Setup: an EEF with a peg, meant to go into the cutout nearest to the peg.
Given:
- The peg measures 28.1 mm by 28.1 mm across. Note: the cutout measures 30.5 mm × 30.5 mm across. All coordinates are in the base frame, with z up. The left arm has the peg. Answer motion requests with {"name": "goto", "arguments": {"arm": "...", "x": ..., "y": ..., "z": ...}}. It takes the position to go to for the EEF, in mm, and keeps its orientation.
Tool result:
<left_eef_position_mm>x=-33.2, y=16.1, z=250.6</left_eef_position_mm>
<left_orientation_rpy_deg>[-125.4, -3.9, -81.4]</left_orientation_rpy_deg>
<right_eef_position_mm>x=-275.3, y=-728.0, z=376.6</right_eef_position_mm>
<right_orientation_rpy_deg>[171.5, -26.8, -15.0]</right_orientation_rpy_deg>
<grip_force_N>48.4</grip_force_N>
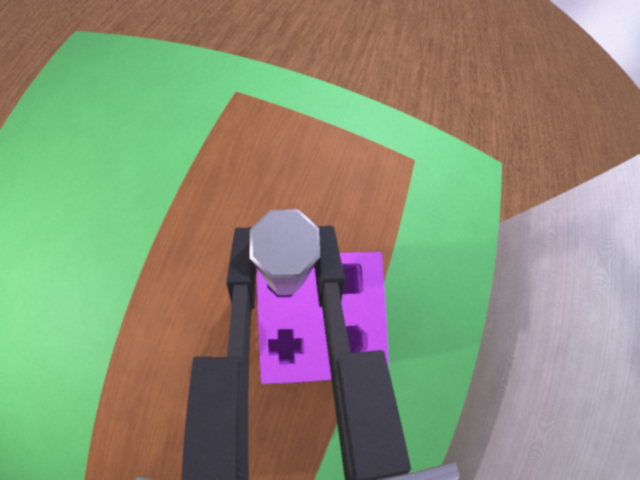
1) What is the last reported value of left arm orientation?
[-125.4, -3.9, -81.4]

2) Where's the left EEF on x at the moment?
-33.2
